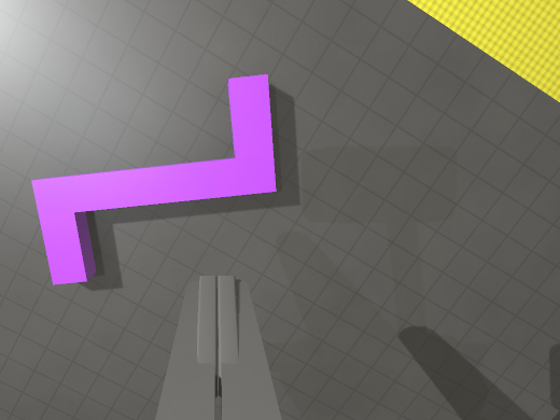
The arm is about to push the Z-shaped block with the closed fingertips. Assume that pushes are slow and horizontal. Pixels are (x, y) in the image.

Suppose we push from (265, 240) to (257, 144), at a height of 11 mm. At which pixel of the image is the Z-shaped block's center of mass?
(156, 184)

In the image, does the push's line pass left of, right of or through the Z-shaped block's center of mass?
Right of it

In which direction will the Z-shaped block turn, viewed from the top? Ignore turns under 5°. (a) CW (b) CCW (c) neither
b
